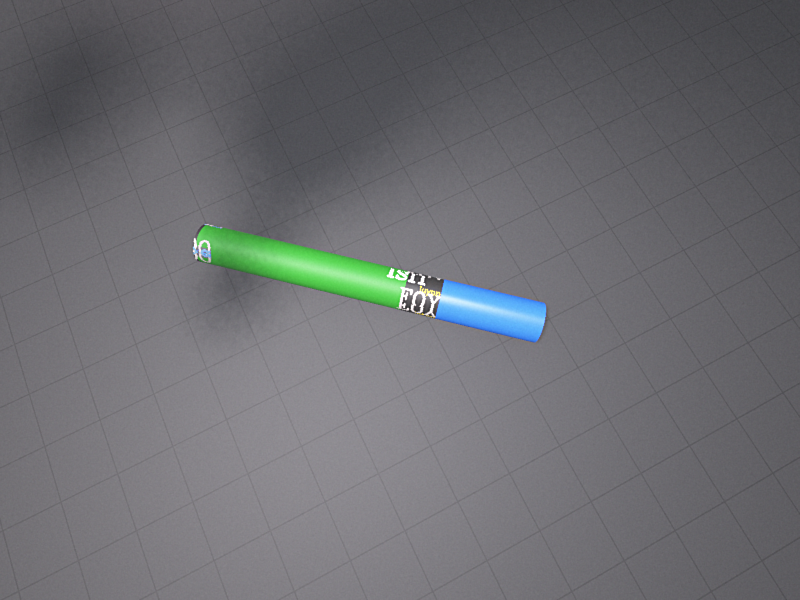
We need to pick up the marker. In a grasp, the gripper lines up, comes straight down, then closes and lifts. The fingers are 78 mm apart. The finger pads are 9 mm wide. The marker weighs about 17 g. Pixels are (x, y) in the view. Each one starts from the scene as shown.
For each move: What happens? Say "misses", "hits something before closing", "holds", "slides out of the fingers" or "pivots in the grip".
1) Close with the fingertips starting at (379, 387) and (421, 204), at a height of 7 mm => holds
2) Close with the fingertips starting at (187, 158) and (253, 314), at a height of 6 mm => slides out of the fingers
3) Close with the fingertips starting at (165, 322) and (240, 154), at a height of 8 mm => holds
